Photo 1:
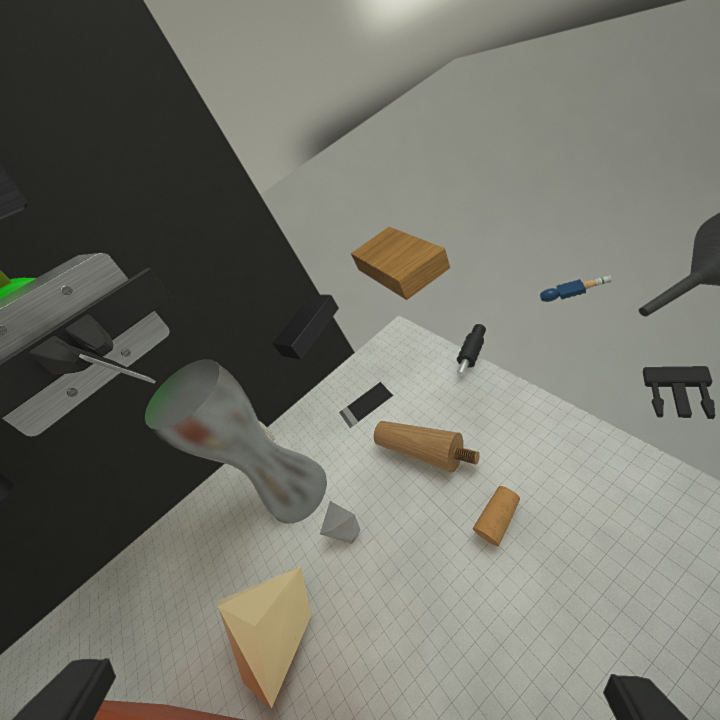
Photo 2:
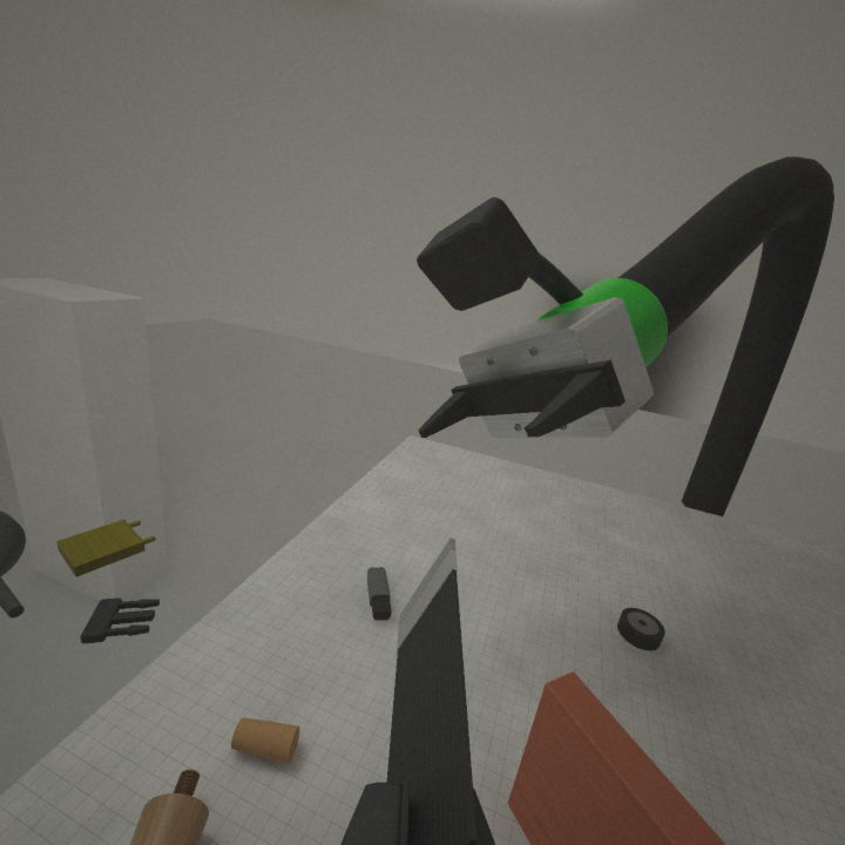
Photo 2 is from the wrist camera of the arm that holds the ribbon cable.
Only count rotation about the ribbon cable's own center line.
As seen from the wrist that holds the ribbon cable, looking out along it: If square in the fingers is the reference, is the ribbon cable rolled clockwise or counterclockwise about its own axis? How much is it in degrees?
Clockwise, 26 deg
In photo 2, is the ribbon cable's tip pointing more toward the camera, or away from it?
Away
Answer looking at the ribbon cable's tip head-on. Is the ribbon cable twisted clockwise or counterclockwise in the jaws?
Counterclockwise
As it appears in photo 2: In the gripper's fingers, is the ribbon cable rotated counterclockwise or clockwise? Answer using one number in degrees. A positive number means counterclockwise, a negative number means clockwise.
-26
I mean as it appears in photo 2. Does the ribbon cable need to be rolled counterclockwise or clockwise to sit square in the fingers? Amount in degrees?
Counterclockwise, 26 deg
